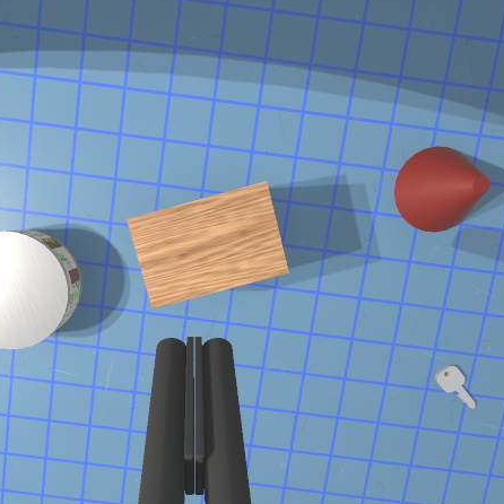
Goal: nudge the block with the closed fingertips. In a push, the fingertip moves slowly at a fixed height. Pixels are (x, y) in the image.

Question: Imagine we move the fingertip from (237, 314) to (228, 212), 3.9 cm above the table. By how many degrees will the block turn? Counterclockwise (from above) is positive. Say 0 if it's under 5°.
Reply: 38
